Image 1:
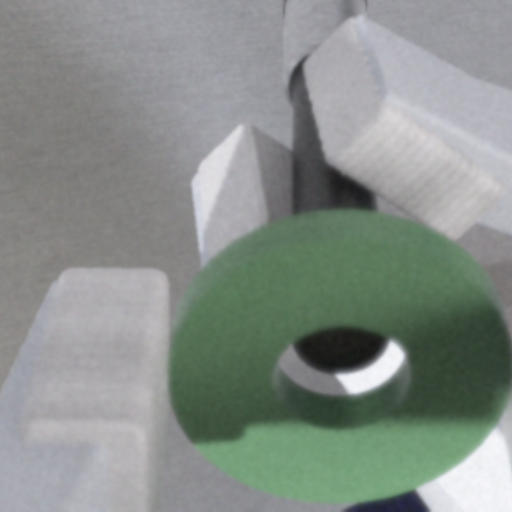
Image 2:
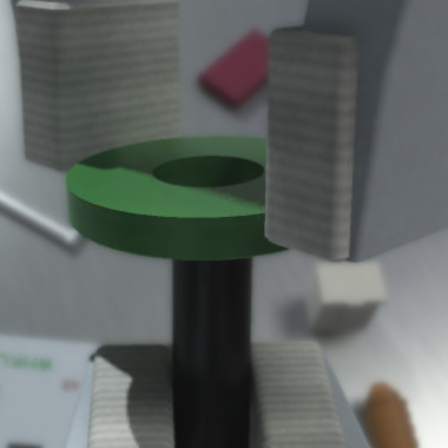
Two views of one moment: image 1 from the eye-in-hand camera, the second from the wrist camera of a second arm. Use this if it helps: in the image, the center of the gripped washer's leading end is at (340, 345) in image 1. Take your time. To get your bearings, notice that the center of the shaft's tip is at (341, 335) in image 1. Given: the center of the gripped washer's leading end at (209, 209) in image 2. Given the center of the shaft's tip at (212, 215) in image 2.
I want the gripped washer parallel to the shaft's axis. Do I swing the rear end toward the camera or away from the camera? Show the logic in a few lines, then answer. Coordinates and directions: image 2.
Leading end at (209, 209)
10 mm back along its center line: (207, 117)
If it were straight, that would be at (210, 116)
The difference has a component of 0.5 px toward the camera
At about 1.93 px/mm, that's 0.5 / 1.93 = 0.3 mm
Its rear end leans asin(0.3 / 10) = 2° that way, so its leading end points away from the camera
So: Away
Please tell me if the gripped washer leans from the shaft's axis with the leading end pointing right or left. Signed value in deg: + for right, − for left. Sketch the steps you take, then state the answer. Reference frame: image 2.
Leading end at (209, 209)
10 mm back along its center line: (207, 117)
If it were straight, that would be at (210, 116)
The difference has a component of 3.0 px left
At about 9.68 px/mm, that's 3.0 / 9.68 = 0.3 mm
Its rear end leans asin(0.3 / 10) = 2° that way, so its leading end points right
So: 2
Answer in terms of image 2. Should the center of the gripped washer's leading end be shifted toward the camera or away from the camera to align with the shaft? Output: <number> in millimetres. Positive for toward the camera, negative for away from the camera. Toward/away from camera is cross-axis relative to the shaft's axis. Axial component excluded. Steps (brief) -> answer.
Image 2: leading end at (209, 209), shaft at (212, 215)
Image 1: leading end at (340, 345), shaft at (341, 335)
Let g be the gap along the axis, d the offset away from image 2's camera, and s the offset to the right in image 2
s ≈ -0.4 mm
In image 2 it looks 0.6 mm out along the axis: 0.95 g + 0.3 d = 0.6
In image 1 it looks 0.8 mm out along the axis: 0.63 g - 0.59 d - 0.51 s = 0.8
Solving: g = 0.7 mm, d = -0.3 mm
So: -0.3
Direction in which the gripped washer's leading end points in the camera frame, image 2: [0.02, 0.96, 0.29]
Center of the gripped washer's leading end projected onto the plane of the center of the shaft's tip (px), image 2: (209, 215)
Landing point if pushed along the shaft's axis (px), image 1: (340, 339)
